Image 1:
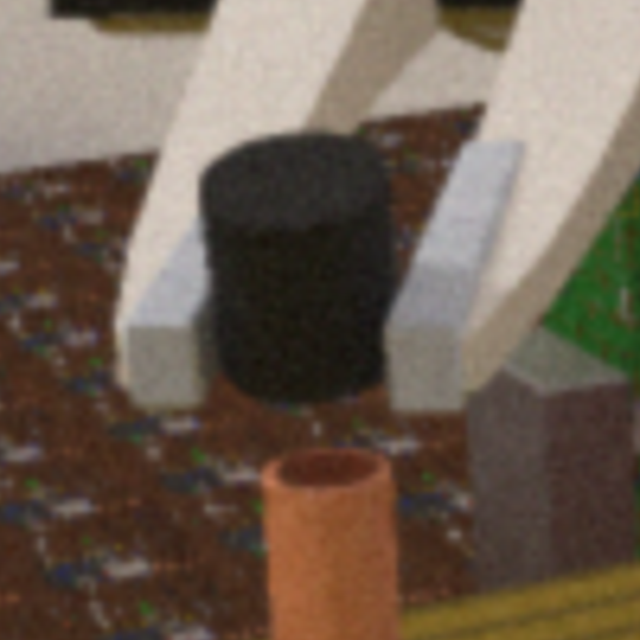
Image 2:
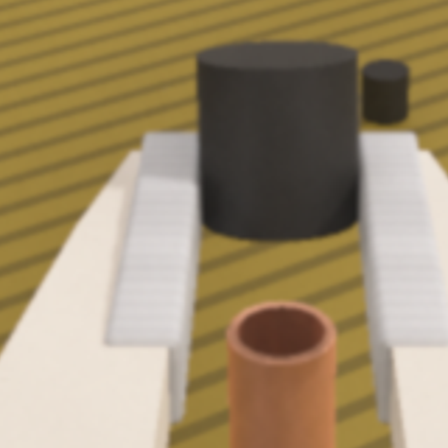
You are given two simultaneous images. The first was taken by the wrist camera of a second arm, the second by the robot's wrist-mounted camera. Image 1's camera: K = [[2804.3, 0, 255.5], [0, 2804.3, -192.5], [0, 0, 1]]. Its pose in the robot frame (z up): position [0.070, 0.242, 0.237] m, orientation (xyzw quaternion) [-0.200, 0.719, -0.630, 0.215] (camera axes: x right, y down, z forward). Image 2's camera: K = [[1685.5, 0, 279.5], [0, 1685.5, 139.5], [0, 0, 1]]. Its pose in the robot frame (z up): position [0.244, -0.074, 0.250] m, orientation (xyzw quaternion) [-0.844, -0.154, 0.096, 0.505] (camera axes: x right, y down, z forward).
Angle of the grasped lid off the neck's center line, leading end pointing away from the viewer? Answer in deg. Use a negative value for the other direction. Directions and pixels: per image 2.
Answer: -15
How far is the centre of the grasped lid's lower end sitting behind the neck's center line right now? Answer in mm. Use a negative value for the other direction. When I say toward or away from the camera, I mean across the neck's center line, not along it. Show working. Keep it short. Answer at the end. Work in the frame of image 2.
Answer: Image 2: leading end at (280, 221), neck at (281, 330)
Image 1: leading end at (312, 353), neck at (327, 469)
Let g be the gap along the axis, d the offset away from image 2's camera, and s the offset to the right in image 2
s ≈ 0.0 mm
In image 2 it looks 10.5 mm out along the axis: 0.82 g + 0.57 d = 10.5
In image 1 it looks 9.2 mm out along the axis: 0.94 g - 0.33 d + 0.07 s = 9.2
Solving: g = 10.8 mm, d = 2.9 mm
So: 2.9
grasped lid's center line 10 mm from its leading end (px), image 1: (300, 247)
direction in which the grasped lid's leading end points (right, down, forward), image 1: [0.10, 0.92, 0.37]
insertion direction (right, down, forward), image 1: [0.06, 0.99, 0.11]
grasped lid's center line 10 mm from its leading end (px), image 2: (278, 119)
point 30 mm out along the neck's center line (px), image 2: (279, 54)
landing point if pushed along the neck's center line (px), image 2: (281, 314)
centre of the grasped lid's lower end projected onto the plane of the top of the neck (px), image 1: (320, 481)
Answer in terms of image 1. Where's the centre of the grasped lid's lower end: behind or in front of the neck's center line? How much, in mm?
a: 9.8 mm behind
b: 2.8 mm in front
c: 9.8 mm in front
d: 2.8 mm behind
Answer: b
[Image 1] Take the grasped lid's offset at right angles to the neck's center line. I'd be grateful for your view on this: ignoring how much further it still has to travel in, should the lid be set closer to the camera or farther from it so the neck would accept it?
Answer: farther
